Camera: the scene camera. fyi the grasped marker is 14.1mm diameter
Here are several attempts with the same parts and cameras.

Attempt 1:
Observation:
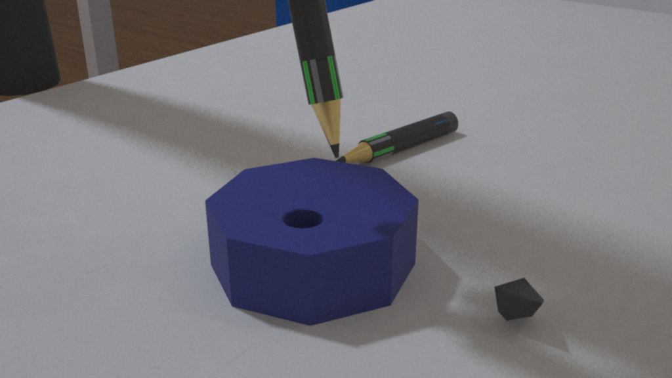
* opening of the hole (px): (303, 217)
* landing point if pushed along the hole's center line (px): (337, 216)

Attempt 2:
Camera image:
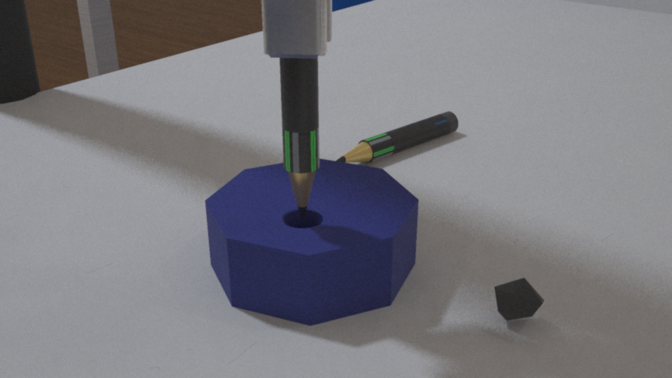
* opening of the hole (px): (303, 217)
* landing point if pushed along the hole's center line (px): (302, 222)

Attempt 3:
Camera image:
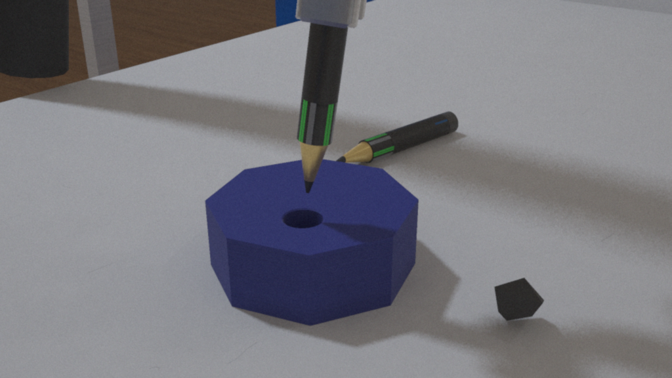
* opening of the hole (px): (303, 217)
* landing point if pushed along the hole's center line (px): (308, 217)

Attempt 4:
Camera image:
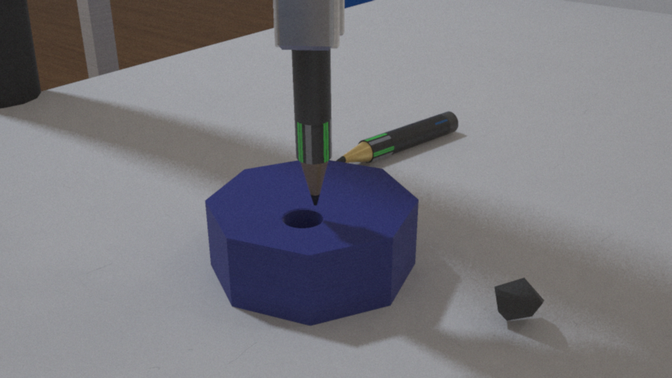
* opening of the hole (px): (303, 217)
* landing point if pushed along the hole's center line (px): (315, 218)

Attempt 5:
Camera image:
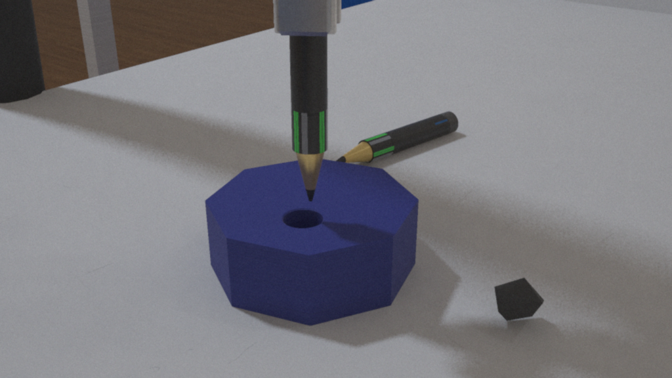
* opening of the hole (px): (303, 217)
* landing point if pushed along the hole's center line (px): (311, 218)

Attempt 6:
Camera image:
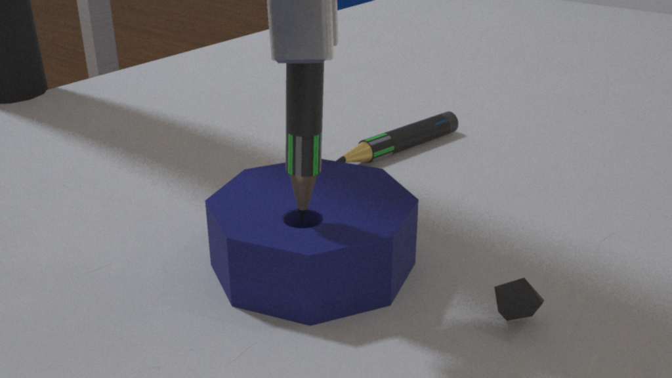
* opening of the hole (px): (303, 217)
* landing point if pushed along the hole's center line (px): (302, 220)

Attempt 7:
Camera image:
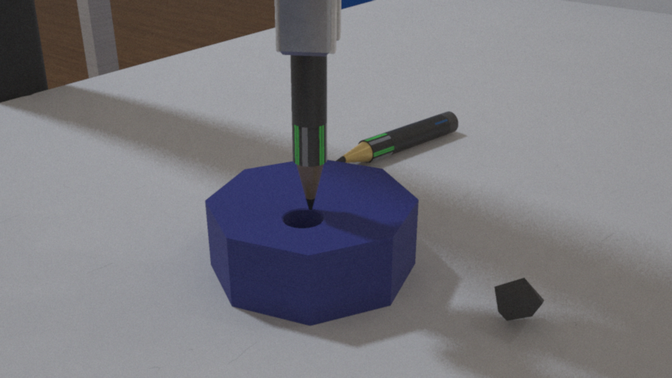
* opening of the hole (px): (303, 217)
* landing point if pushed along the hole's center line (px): (310, 209)

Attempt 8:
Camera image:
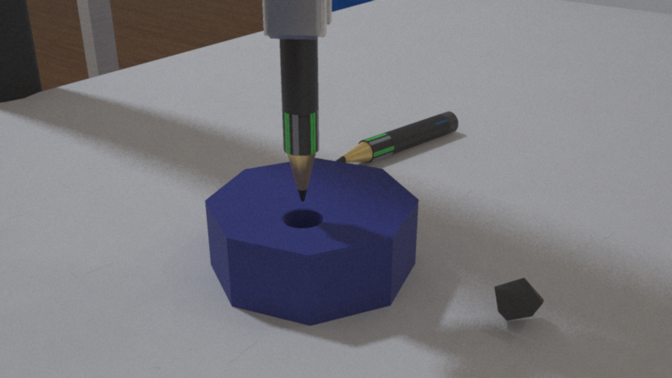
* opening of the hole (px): (303, 217)
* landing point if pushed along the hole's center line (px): (303, 217)
